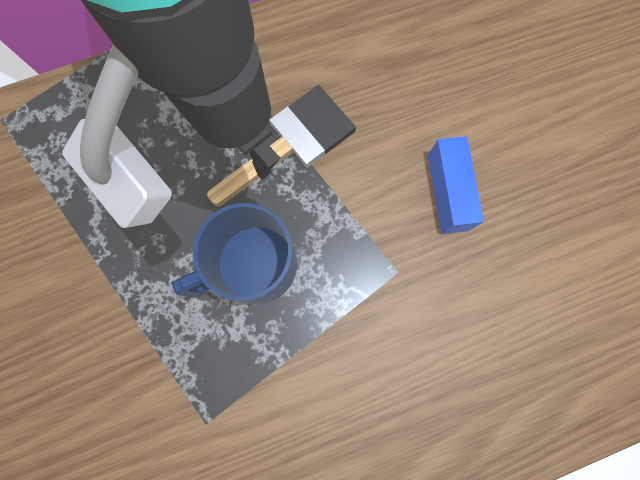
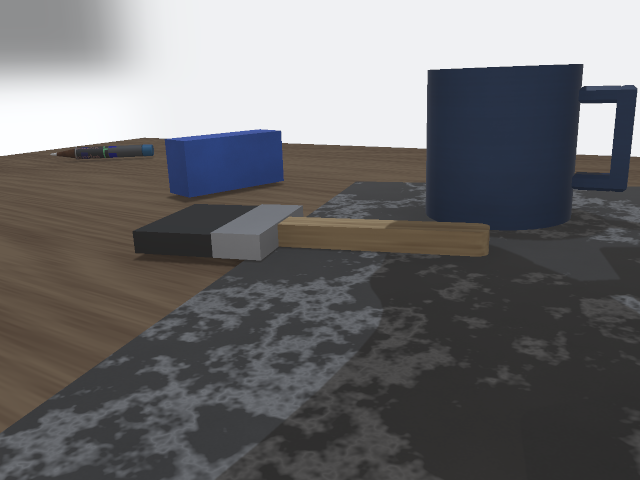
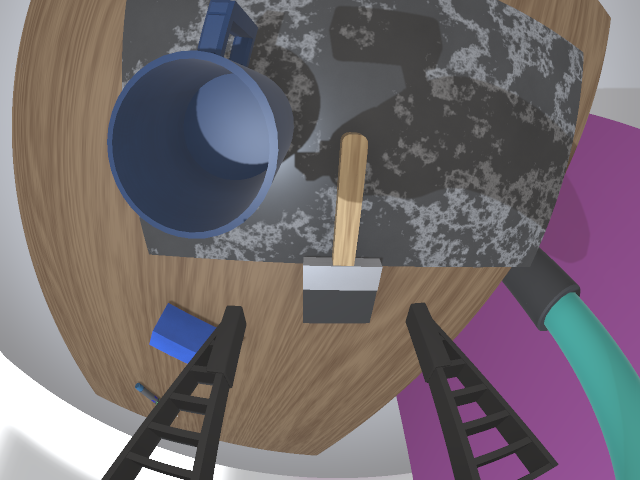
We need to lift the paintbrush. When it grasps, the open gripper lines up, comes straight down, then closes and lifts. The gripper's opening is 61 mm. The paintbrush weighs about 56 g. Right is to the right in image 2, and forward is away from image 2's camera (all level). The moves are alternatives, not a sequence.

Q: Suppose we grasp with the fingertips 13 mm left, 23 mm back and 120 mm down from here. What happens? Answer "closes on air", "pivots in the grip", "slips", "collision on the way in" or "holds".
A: holds

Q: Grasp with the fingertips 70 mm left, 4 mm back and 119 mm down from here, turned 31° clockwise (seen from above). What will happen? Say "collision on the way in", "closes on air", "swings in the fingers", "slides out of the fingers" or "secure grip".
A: collision on the way in

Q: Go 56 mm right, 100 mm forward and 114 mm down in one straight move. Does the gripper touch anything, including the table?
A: Yes
